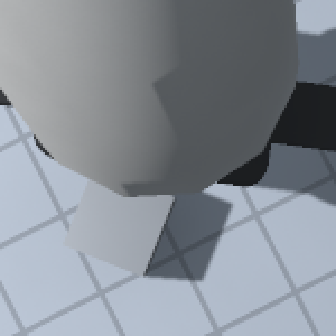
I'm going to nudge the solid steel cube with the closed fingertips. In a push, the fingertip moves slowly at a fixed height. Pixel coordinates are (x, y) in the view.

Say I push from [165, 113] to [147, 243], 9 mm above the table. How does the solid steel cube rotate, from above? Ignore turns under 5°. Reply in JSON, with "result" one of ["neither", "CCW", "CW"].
{"result": "CW"}
